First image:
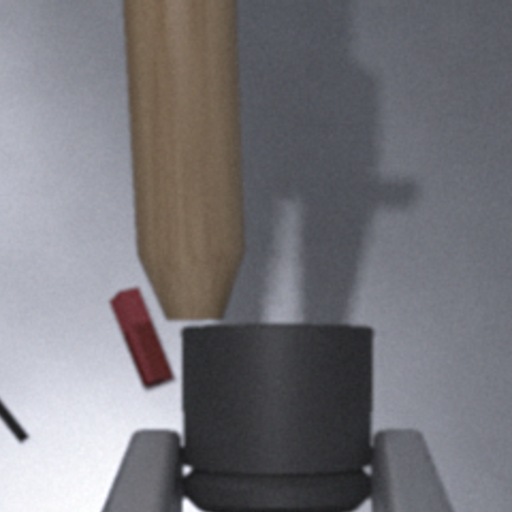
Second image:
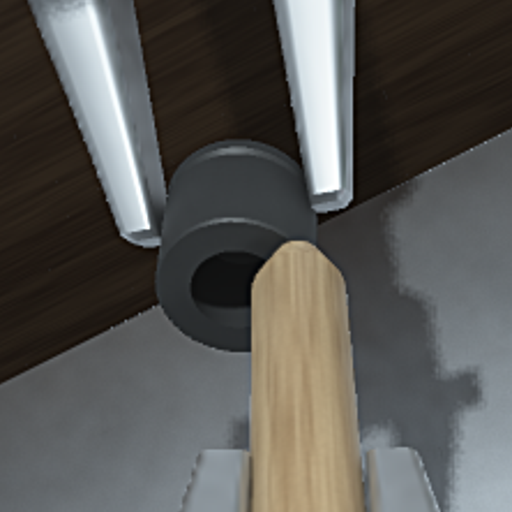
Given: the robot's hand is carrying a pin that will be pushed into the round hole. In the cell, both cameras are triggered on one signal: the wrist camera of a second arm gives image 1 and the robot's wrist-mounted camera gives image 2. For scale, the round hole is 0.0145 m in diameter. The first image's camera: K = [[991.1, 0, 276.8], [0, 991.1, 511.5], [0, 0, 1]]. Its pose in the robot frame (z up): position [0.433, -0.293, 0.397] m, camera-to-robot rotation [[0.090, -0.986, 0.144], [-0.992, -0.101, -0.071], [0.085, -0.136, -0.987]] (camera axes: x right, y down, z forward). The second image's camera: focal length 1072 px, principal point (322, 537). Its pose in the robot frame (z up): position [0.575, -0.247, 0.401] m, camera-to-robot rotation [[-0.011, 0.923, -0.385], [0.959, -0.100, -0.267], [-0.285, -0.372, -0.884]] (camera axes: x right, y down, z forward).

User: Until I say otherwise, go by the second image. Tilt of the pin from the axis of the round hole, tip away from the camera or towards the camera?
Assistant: away

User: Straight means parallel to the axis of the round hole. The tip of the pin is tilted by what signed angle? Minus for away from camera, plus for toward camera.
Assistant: -2°

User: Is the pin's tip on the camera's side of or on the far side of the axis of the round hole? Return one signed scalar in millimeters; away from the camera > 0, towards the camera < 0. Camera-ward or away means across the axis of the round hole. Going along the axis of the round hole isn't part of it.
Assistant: -6.3

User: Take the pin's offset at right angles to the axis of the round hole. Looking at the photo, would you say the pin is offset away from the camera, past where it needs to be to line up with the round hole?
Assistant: No

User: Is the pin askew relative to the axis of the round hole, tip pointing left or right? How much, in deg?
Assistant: 1° left

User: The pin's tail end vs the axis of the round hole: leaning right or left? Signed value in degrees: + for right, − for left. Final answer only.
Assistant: 1

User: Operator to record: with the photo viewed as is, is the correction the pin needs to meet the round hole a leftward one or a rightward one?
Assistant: Leftward

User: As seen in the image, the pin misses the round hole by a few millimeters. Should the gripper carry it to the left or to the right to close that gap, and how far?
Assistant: To the left, 9.2 mm
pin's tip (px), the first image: (194, 320)
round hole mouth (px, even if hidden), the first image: (277, 327)
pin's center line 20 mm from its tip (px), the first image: (187, 156)
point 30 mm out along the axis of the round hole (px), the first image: (277, 86)
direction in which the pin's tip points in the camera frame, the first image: [0.03, 0.98, 0.18]
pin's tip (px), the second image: (297, 261)
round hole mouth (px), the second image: (237, 290)
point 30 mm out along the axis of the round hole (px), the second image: (229, 425)
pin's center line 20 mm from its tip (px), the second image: (301, 343)
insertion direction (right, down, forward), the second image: [-0.02, -0.76, 0.64]
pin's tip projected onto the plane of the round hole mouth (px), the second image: (297, 258)
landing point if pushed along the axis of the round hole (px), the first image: (194, 326)
